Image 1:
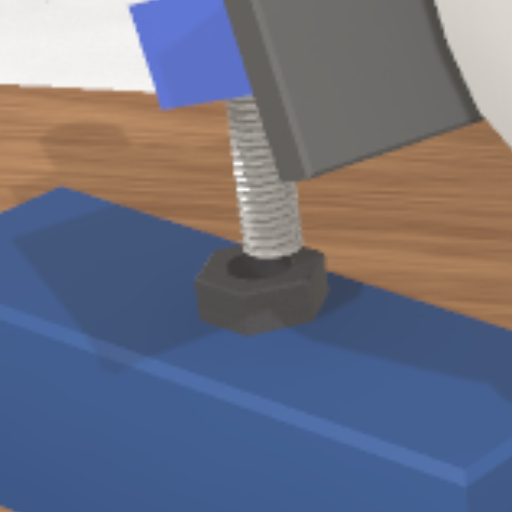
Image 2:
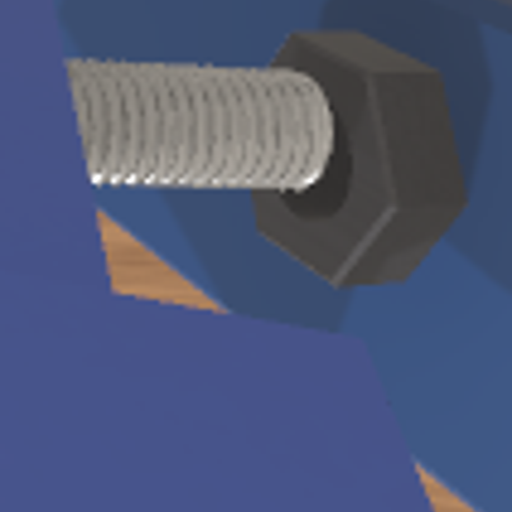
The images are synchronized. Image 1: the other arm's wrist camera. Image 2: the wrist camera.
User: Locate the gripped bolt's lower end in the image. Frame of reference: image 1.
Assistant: (273,247)
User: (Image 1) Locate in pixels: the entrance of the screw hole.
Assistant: (259,264)
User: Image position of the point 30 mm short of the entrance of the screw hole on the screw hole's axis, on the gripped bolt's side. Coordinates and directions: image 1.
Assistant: (233,57)
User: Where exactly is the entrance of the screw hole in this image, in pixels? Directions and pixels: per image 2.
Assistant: (308,156)
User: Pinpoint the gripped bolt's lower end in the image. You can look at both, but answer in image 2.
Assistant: (298,130)
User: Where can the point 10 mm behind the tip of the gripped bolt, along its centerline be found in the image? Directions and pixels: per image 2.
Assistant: (173,125)
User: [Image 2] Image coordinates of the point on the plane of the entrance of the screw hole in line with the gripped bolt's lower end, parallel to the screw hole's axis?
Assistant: (319,129)
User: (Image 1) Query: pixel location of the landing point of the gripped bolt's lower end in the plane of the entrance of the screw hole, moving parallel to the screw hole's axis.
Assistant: (274,259)
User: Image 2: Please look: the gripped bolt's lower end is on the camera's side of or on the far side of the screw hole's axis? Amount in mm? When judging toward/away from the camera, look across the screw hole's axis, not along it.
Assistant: 1.4 mm to the camera's side
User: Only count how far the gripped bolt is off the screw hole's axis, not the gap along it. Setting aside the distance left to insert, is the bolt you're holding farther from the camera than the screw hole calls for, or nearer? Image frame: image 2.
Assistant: Nearer
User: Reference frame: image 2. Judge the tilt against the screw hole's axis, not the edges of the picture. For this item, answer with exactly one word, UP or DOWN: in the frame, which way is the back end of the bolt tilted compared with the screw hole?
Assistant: UP
